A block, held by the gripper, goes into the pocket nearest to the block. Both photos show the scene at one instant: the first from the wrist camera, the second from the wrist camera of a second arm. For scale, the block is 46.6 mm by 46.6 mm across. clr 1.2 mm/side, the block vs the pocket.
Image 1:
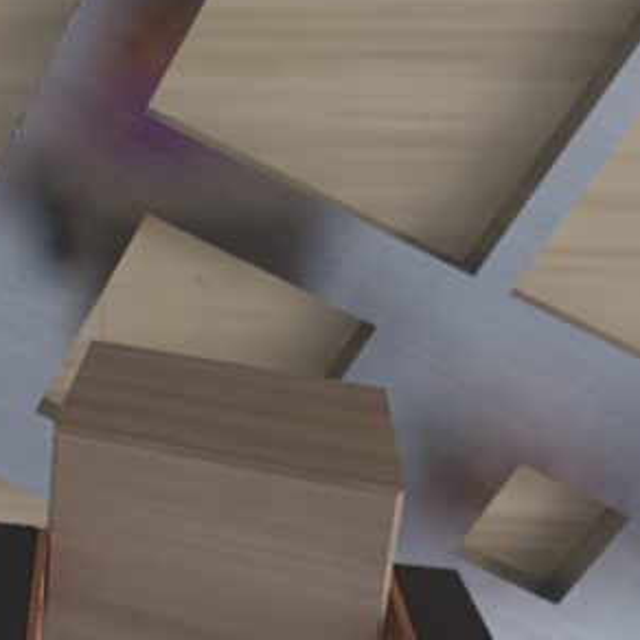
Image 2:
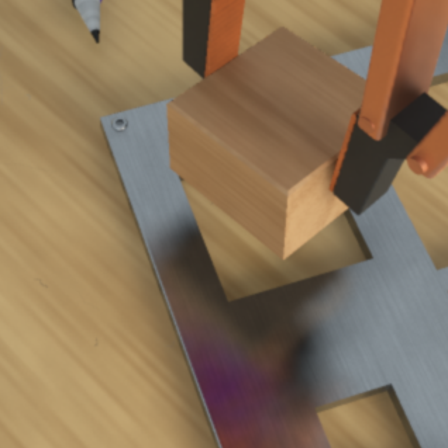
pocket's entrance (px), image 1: (200, 370)
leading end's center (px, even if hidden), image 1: (220, 488)
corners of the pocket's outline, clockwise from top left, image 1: (147, 213), (377, 326), (248, 515), (34, 412)
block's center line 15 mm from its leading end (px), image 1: (213, 543)
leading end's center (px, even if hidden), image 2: (280, 171)
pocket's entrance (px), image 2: (272, 214)
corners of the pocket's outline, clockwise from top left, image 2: (176, 172), (313, 134), (373, 258), (228, 301)
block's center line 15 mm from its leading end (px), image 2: (282, 138)
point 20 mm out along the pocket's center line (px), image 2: (279, 183)
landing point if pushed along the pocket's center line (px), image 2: (269, 222)
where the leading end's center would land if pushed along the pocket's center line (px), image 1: (205, 384)
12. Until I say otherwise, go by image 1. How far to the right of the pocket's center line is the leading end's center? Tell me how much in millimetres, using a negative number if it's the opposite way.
1
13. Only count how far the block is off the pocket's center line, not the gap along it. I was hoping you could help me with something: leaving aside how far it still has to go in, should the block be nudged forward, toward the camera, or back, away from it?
forward
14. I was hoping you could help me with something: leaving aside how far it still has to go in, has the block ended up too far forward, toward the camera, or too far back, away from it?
back
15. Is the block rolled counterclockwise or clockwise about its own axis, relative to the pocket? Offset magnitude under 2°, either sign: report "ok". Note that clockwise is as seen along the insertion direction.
counterclockwise
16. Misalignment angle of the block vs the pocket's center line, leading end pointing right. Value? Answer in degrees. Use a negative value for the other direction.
8
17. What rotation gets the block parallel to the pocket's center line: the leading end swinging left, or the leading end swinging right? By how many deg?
8° left
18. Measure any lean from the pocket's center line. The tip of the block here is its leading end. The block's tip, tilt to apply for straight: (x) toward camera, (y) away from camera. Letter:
x
